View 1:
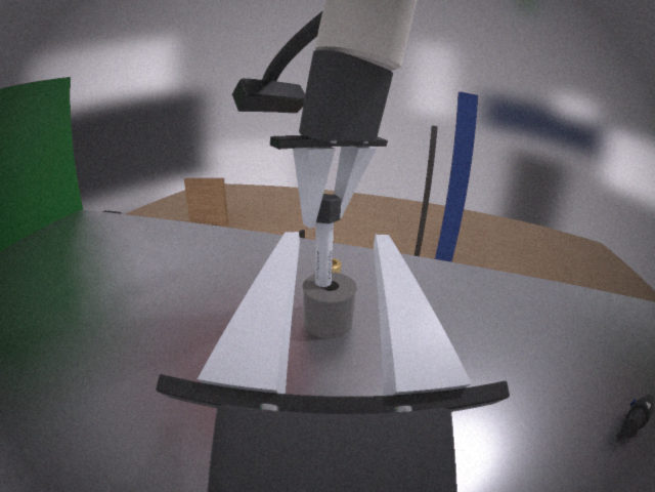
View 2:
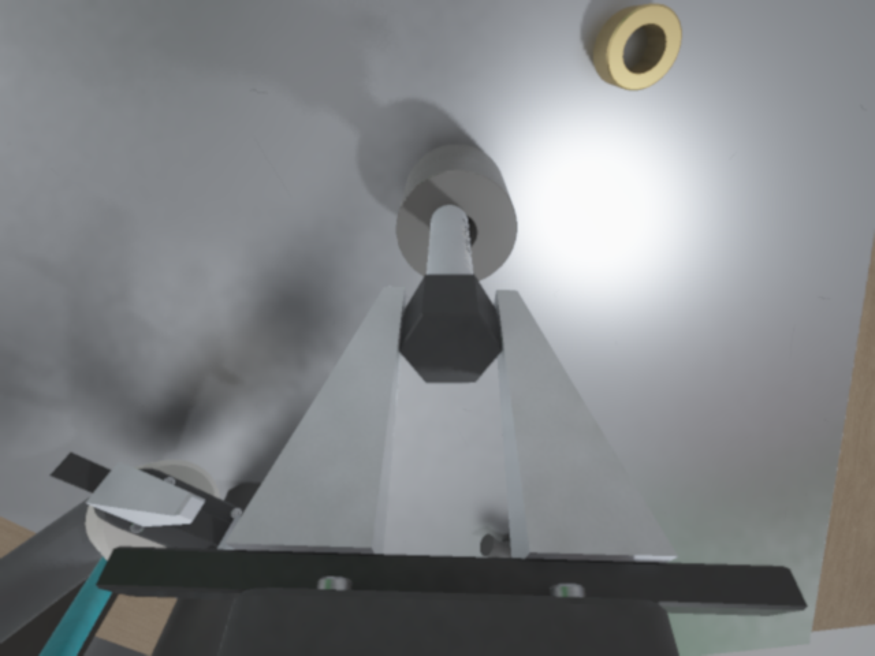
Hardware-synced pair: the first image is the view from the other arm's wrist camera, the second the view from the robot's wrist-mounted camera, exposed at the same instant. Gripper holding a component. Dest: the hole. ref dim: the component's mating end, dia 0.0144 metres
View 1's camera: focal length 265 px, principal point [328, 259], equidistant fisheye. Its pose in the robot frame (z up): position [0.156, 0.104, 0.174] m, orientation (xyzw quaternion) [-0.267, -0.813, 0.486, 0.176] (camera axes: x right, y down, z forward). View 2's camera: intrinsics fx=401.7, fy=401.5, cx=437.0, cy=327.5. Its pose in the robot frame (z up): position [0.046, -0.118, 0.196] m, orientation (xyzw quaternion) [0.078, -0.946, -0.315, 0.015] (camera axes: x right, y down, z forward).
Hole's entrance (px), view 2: [456, 233]
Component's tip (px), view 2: [449, 223]
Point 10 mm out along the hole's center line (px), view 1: [329, 276]
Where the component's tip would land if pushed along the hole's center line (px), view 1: [323, 284]
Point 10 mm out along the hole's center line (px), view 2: [456, 244]
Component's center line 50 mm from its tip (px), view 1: [324, 230]
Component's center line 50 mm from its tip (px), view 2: [449, 289]
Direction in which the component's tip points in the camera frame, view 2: [0.02, -0.60, 0.80]
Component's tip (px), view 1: [323, 282]
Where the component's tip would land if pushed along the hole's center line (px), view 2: [449, 220]
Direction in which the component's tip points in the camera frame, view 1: [-0.03, 0.89, 0.46]
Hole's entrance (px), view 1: [329, 285]
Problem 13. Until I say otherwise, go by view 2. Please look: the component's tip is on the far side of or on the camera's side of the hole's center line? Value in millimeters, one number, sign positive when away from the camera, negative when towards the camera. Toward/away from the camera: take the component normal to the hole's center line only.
-5.4
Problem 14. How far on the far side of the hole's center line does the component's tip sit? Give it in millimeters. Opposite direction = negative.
-5.4
